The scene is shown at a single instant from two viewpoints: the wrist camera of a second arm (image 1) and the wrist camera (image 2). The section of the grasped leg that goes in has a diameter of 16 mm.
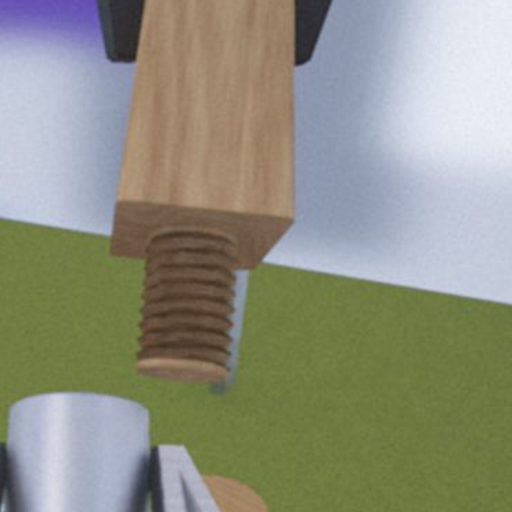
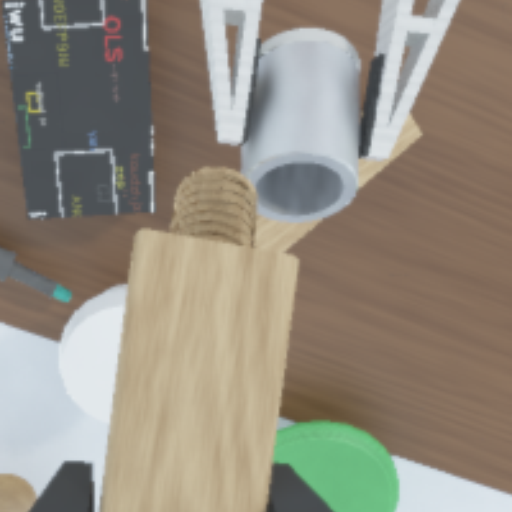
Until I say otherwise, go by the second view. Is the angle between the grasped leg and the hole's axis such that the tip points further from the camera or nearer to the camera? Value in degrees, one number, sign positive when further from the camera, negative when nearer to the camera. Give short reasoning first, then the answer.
If it were straight, the grasped leg would be seen about 56° from end-on
It's seen about 45° from end-on
Its rear end leans 56 - 45 = 11° nearer to the camera, so its tip points further from the camera
=> 11
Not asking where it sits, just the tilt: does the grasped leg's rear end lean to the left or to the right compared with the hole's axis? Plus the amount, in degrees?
Left, 3°
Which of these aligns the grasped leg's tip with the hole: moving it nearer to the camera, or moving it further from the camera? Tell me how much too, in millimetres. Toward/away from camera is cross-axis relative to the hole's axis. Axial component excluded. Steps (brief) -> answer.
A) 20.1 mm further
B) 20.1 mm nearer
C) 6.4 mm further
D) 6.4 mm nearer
The second view: tip at (217, 197), hole at (298, 190)
The first view: tip at (181, 375), hole at (79, 412)
Let g be the gap along the axis, d the offset away from the second view's camera, and s the offset to the right in the second view
s ≈ -15.5 mm
In the second view it looks 0.7 mm out along the axis: 0.82 g + 0.57 d + 0.03 s = 0.7
In the first view it looks 6.5 mm out along the axis: 0.96 g - 0.26 d + 0.05 s = 6.5
Solving: g = 5.9 mm, d = -6.4 mm
=> C
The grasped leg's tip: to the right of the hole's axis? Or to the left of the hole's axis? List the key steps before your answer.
Tip at (217, 197), hole at (298, 190)
Gap along the axis ≈ 5.8 mm
Pushed straight in, it lands at (218, 170)
Its miss has a component of 81.0 px to the left
Scale that way ≈ 5.21 px/mm
Offset = 81.0 / 5.21 = 15.5 mm
=> Left
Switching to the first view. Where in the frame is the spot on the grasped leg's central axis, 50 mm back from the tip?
(204, 98)
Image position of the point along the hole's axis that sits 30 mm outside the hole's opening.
(84, 251)
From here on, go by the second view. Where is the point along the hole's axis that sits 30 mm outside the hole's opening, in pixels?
(294, 330)
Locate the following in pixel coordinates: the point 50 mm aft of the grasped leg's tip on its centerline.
(187, 422)
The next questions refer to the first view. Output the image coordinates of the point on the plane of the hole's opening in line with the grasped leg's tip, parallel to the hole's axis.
(182, 409)
